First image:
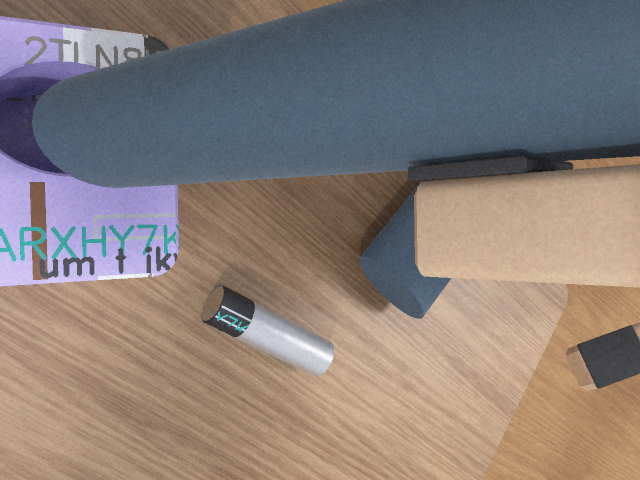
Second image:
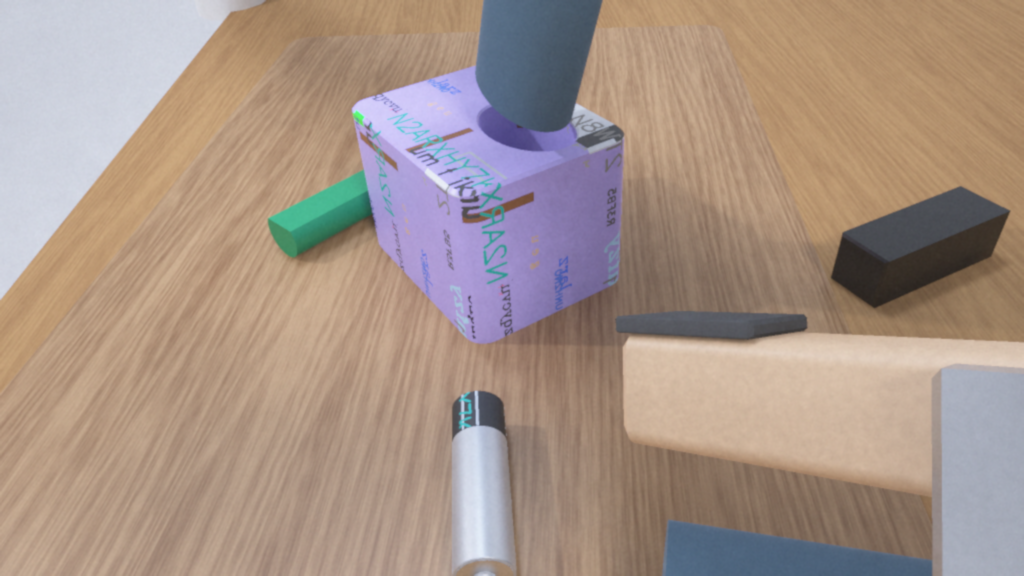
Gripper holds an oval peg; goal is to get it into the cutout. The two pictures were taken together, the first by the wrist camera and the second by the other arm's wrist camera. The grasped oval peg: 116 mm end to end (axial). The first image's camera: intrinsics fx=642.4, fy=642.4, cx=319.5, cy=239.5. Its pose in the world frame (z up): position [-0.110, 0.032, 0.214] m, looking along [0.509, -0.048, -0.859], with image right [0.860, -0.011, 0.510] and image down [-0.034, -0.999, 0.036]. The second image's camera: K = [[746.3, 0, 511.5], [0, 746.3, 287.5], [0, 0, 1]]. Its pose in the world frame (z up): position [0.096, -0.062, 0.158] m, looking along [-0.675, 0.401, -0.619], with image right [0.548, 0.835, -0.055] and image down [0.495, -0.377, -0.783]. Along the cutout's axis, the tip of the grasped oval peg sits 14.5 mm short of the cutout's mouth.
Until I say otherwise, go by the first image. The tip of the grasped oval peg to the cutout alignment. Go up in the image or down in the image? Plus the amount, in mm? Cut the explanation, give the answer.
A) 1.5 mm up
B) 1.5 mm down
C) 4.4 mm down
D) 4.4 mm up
D

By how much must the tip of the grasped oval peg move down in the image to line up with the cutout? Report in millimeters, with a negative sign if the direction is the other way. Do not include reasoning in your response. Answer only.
-4.4

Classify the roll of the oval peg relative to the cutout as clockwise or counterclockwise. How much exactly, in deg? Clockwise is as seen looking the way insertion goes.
clockwise, 1 deg
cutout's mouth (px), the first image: (72, 118)
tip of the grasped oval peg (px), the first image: (114, 131)
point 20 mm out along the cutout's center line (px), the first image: (90, 105)
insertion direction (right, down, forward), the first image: [-0.51, -0.04, 0.86]
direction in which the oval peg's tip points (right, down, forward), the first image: [-0.77, -0.02, 0.64]
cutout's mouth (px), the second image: (526, 124)
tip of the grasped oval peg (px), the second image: (523, 89)
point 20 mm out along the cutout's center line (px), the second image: (523, 61)
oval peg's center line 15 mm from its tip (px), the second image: (531, 46)
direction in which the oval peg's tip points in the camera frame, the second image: [-0.13, 0.58, 0.81]
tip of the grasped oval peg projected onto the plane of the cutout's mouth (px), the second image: (525, 135)
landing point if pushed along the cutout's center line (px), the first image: (100, 138)
